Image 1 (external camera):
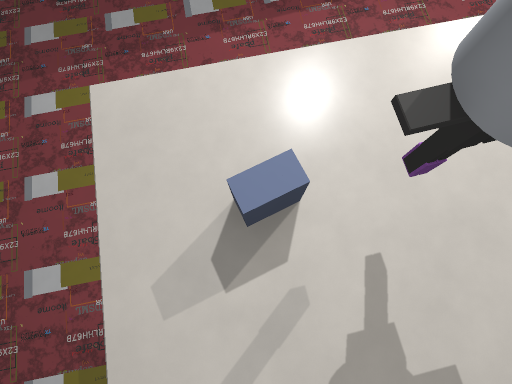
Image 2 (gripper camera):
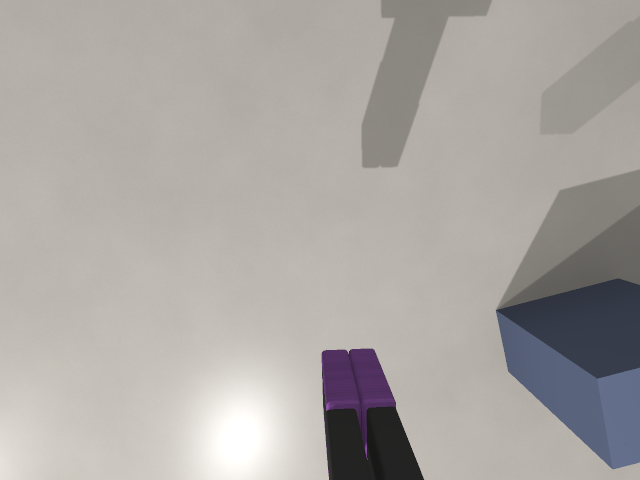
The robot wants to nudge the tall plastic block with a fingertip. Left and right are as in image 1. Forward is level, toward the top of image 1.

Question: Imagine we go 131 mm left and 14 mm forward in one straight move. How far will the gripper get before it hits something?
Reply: All the way
